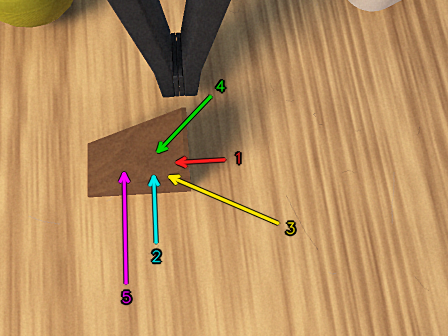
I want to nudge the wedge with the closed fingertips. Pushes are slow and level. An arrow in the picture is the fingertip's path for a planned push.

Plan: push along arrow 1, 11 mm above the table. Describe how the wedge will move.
It slides along with almost no turn.
